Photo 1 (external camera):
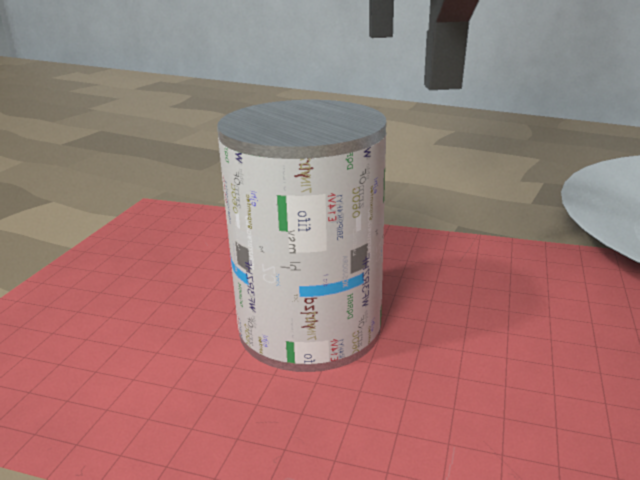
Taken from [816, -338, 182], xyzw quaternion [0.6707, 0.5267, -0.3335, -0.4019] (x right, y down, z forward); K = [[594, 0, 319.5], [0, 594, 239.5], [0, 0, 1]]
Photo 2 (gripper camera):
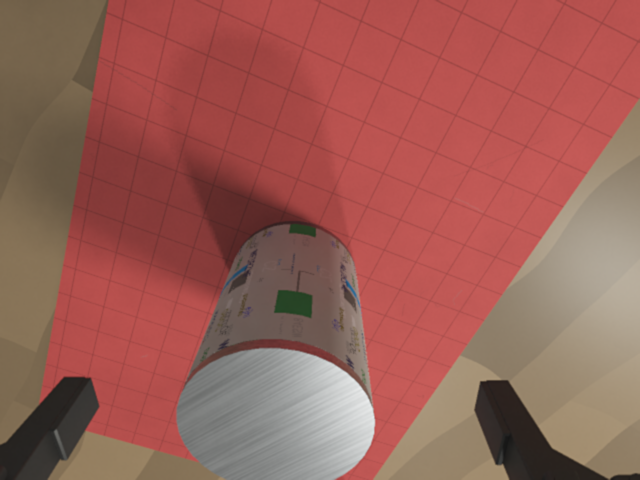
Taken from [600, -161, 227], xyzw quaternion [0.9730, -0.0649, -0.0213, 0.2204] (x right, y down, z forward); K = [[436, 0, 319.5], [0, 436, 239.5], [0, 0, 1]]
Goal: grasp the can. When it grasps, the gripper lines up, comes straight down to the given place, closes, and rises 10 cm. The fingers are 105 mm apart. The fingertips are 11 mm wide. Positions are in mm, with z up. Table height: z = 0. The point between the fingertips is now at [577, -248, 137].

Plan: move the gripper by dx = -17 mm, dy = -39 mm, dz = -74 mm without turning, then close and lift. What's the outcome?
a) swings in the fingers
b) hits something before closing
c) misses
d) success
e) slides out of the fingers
d
